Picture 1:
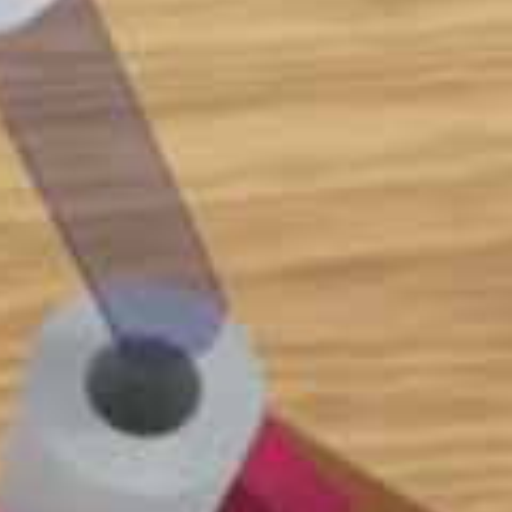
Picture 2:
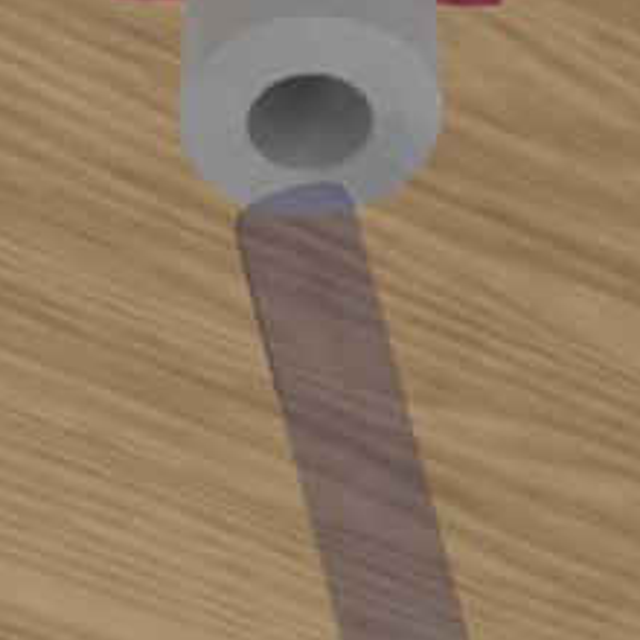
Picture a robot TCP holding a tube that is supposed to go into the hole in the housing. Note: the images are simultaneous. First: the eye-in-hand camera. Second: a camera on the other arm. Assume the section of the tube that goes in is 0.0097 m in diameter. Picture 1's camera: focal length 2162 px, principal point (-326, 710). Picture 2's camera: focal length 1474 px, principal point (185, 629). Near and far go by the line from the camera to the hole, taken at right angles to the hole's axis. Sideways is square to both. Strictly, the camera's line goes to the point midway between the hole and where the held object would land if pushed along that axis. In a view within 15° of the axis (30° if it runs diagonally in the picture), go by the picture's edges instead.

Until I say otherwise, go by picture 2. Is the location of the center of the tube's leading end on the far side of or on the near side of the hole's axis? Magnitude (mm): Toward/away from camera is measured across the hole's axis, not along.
0 mm
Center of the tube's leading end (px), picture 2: (290, 205)
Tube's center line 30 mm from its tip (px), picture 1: (58, 87)
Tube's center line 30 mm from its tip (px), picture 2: (385, 565)
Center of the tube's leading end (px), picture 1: (173, 325)

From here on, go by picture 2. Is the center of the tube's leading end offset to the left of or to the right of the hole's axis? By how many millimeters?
Left, 2 mm
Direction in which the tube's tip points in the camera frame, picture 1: [0.47, 0.47, 0.75]
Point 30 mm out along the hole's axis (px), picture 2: (310, 422)

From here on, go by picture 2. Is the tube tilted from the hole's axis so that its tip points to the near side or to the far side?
Near side
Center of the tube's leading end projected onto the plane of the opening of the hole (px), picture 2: (290, 127)
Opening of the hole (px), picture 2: (309, 123)
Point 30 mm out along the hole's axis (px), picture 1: (217, 198)
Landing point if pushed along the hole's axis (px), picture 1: (154, 373)
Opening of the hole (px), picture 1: (143, 385)
